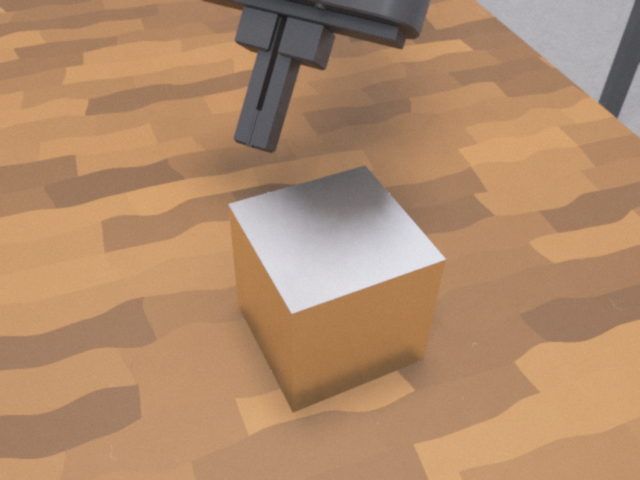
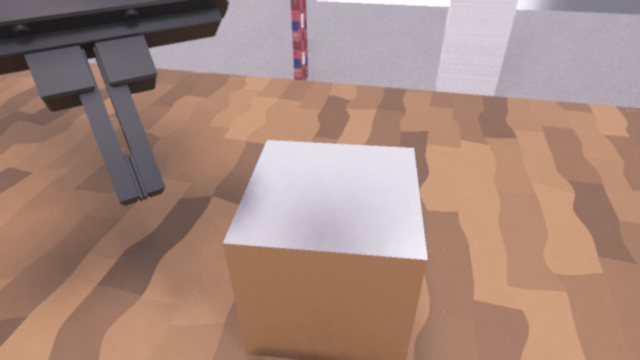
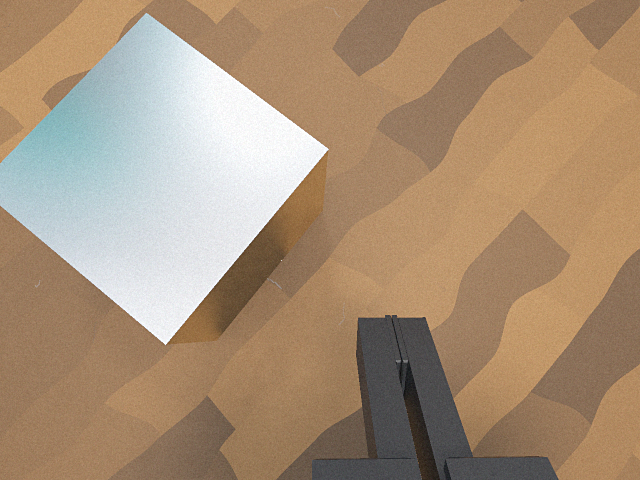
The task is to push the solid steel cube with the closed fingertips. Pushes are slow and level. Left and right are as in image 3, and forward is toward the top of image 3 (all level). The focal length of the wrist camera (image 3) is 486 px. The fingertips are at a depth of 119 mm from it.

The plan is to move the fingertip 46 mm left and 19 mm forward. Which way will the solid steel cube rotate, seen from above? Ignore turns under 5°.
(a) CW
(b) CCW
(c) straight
a

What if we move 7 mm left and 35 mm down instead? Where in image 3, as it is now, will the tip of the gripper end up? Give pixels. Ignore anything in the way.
[350, 333]

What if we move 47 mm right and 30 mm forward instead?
[568, 216]

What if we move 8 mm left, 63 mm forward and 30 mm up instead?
[363, 27]

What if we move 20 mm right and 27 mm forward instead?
[464, 224]
